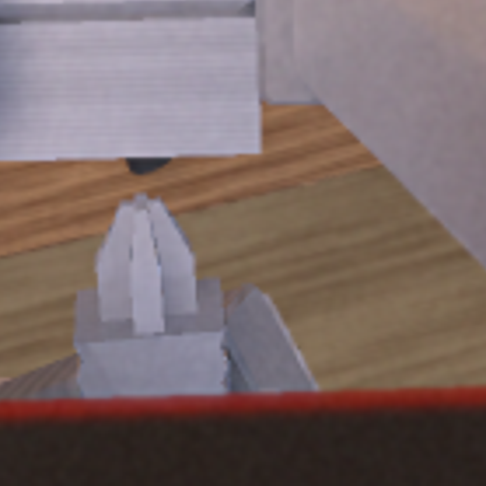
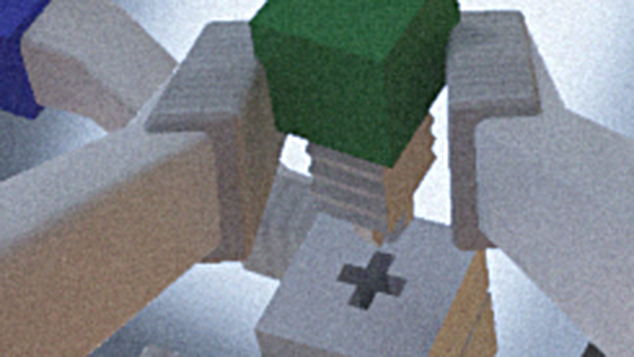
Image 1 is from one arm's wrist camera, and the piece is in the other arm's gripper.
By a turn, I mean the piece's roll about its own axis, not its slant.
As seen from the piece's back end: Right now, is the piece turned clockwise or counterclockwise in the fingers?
clockwise

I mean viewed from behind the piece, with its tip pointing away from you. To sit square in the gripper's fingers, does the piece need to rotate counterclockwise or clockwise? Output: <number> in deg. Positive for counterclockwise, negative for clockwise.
26

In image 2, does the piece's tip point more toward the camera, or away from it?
away

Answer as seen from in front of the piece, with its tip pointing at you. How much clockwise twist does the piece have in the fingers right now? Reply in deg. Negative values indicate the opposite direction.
-26
